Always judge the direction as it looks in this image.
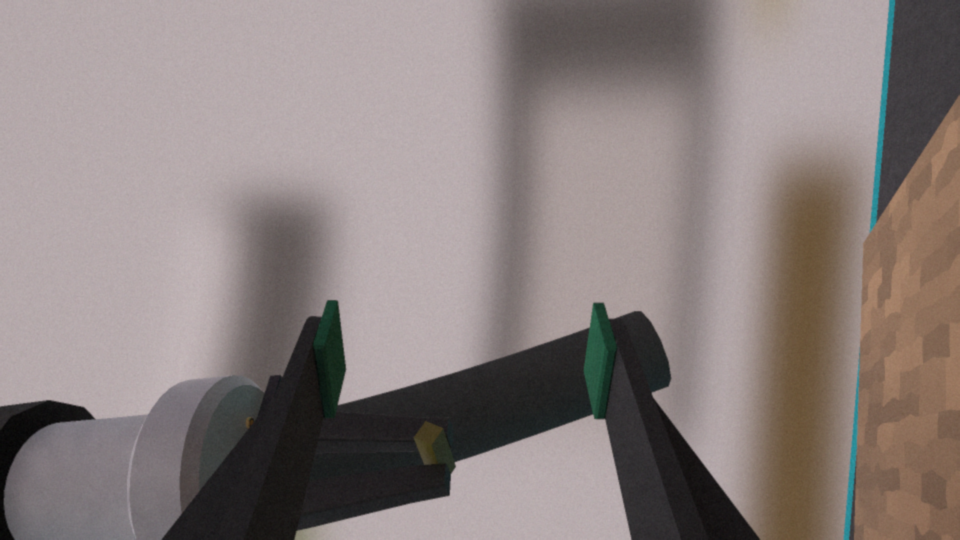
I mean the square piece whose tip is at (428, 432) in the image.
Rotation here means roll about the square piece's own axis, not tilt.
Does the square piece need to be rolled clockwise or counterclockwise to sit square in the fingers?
counterclockwise
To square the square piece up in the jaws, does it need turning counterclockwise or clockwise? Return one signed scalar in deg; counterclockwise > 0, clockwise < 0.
28.8
